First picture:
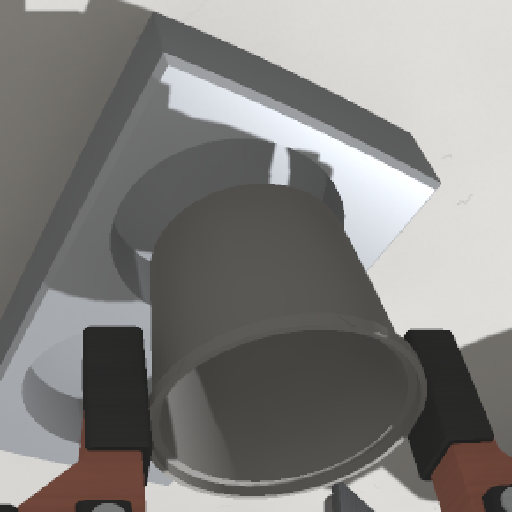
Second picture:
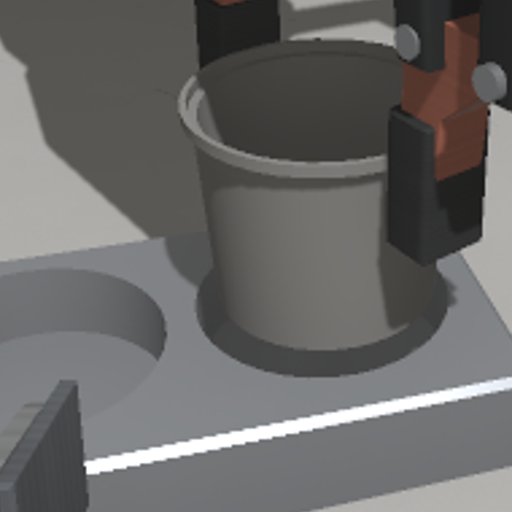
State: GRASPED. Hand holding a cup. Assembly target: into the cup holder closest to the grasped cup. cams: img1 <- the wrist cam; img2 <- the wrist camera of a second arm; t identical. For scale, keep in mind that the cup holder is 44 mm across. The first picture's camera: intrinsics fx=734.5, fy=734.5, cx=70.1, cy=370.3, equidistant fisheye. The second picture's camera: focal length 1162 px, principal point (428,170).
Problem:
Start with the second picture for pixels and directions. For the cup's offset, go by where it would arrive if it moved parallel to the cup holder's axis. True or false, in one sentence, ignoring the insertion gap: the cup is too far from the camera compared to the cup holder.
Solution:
False, it is not too far from the camera.
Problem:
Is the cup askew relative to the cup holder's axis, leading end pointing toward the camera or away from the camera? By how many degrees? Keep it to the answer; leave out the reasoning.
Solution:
0 deg
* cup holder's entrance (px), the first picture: (229,239)
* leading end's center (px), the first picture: (250,265)
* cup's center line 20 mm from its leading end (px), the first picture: (270,348)
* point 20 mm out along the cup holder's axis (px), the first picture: (247,318)
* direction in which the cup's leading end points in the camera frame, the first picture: [0.00, -0.77, 0.64]
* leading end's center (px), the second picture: (326,282)
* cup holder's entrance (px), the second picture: (323,295)
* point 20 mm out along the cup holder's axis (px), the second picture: (320,197)
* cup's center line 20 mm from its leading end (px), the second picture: (324,180)
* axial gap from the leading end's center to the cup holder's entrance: 5 mm
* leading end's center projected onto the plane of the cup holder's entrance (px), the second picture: (327,307)
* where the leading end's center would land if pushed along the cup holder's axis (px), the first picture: (245,246)
